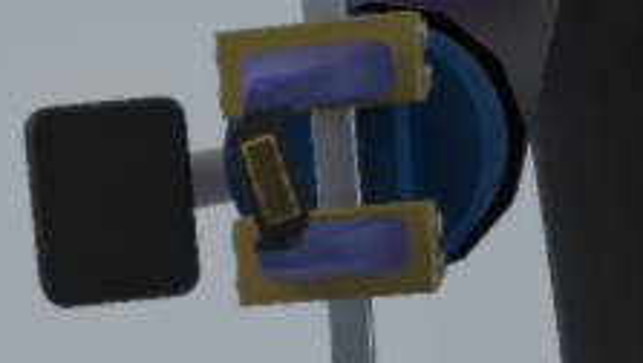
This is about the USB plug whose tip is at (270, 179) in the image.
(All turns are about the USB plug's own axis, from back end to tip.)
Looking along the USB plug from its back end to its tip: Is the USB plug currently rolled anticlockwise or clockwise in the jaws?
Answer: clockwise
